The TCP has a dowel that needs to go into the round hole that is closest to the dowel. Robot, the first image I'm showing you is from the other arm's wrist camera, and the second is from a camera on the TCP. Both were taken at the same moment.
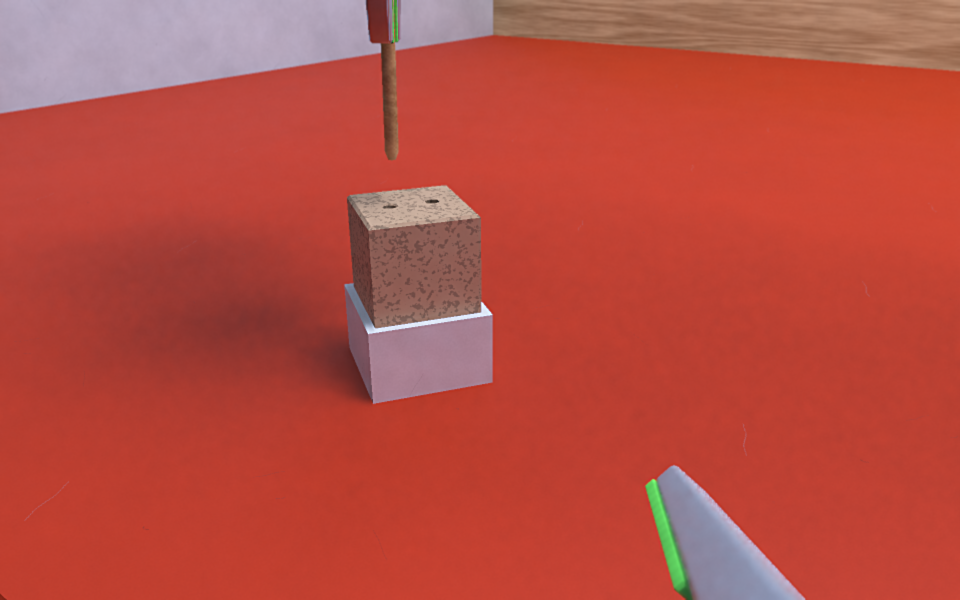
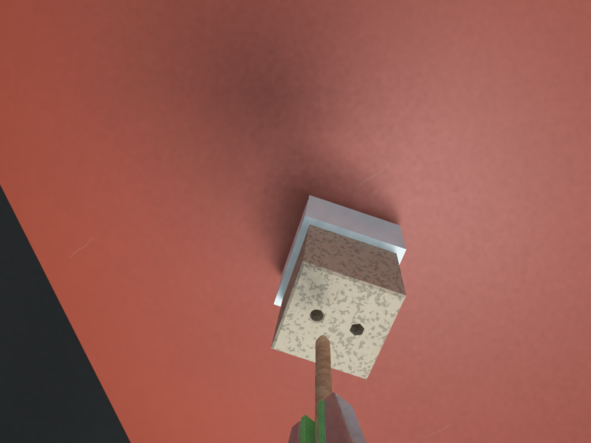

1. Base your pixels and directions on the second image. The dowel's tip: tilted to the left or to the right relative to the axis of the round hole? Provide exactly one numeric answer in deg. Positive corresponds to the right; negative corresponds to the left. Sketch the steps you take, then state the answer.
Tip at [322, 338]
30 mm back along its center line: [323, 390]
If it were straight, that would be at [318, 394]
The difference has a component of 4.8 px to the right
At about 3.26 px/mm, that's 4.8 / 3.26 = 1.5 mm
Its rear end leans asin(1.5 / 30) = 3° that way, so its tip points to the left
=> -3
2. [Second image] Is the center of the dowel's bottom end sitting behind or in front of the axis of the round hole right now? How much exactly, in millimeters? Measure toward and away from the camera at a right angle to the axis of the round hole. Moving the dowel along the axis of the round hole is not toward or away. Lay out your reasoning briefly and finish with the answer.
The second image: tip at [322, 338], round hole at [316, 316]
The first image: tip at [392, 159], round hole at [389, 206]
Let g be the gap along the axis, d the offset away from the second image's camera, and s the offset to the right in the second image
s ≈ 3.1 mm
In the second image it looks 7.7 mm out along the axis: 0.53 g + 0.85 d - 0.01 s = 7.7
In the first image it looks 17.4 mm out along the axis: 0.95 g - 0.27 d + 0.13 s = 17.4
Solving: g = 17.4 mm, d = -1.8 mm
=> in front, 1.8 mm
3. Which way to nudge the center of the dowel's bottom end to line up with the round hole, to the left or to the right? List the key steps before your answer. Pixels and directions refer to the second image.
Tip at [322, 338], round hole at [316, 316]
Gap along the axis ≈ 17.3 mm
Pushed straight in, it lands at [324, 313]
Its miss has a component of 7.7 px to the right
Scale that way ≈ 2.52 px/mm
Offset = 7.7 / 2.52 = 3.1 mm
=> left
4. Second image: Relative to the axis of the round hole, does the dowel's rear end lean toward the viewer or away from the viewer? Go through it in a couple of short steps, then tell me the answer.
If it were straight, the dowel would be seen about 34° from end-on
It's seen about 31° from end-on
Its rear end leans 34 - 31 = 3° toward the viewer, so its tip points away from the viewer
=> toward
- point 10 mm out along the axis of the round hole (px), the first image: [387, 180]
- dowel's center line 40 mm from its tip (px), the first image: [388, 49]
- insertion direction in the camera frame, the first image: [0.01, 0.91, 0.41]
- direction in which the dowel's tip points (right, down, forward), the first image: [0.00, 0.94, 0.34]
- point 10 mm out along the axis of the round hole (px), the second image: [315, 330]
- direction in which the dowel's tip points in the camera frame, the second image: [0.04, -0.31, 0.95]
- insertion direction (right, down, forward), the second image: [0.10, -0.36, 0.93]
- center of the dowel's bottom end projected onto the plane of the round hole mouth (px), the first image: [394, 203]
